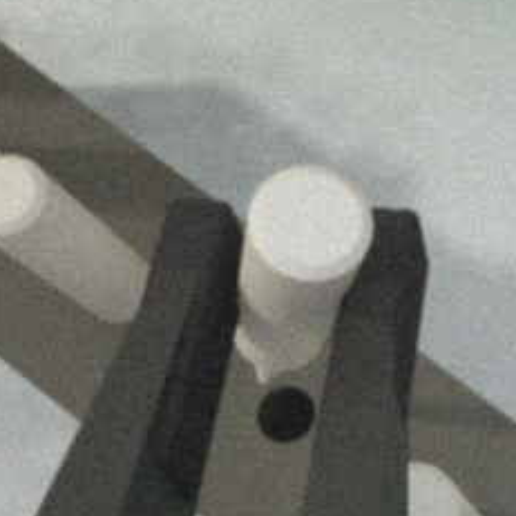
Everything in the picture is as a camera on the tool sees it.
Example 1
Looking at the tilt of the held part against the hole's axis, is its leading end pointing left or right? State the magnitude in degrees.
Left, 18°

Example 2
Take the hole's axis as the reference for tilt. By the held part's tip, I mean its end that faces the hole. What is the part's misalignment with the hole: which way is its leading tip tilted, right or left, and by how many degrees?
Left, 18 degrees

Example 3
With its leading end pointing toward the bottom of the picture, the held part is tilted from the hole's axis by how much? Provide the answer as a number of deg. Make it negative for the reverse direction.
-1

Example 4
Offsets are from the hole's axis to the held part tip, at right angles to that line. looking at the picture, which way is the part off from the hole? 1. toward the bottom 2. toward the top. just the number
2

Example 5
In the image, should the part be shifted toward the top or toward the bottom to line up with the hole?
Toward the bottom

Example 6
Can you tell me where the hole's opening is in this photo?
(286, 414)

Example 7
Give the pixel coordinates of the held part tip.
(263, 379)

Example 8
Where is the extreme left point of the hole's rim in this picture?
(257, 414)

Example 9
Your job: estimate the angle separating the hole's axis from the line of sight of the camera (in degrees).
18°

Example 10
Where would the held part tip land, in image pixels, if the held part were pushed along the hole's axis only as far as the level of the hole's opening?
(287, 399)

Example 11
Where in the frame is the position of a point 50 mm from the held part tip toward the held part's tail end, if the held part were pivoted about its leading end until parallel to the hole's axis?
(122, 259)

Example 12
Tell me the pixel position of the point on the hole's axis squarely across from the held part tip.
(262, 395)
